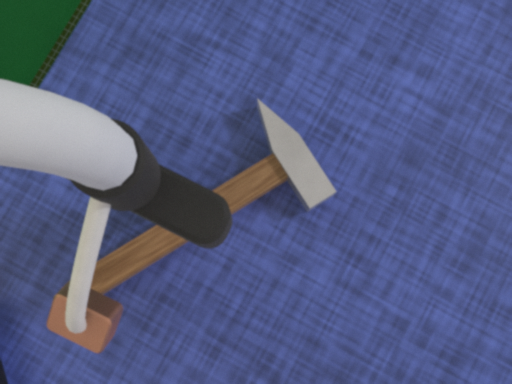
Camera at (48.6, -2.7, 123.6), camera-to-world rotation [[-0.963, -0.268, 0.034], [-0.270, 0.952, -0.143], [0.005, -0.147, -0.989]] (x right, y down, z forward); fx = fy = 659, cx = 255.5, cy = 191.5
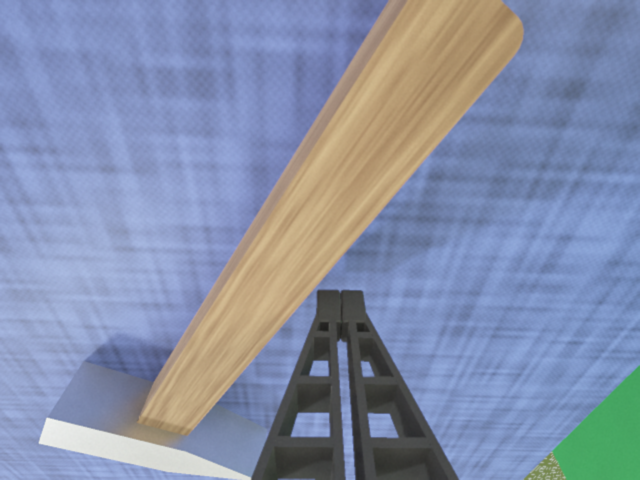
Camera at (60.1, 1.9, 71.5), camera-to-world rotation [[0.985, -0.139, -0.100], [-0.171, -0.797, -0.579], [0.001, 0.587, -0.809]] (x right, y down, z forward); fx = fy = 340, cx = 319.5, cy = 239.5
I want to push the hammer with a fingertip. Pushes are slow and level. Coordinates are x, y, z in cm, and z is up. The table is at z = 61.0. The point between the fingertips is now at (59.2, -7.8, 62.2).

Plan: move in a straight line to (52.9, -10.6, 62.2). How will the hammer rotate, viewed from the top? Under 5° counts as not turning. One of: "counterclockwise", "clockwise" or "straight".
counterclockwise

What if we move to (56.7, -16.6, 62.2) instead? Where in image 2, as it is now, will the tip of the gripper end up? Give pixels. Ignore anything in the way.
(316, 417)

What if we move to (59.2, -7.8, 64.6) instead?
(342, 352)
